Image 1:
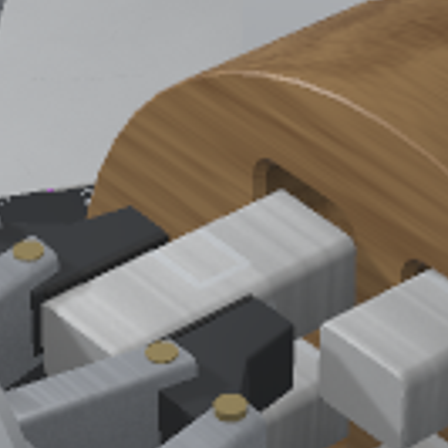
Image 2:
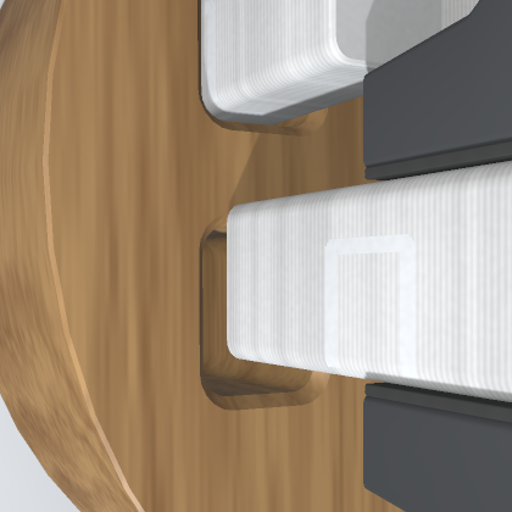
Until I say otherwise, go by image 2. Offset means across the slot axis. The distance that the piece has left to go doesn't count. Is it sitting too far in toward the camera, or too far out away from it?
Too far out away from it

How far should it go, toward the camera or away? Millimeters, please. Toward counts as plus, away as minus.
+0.7 mm

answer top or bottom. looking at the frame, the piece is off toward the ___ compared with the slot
top

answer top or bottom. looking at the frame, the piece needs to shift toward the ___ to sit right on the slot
bottom
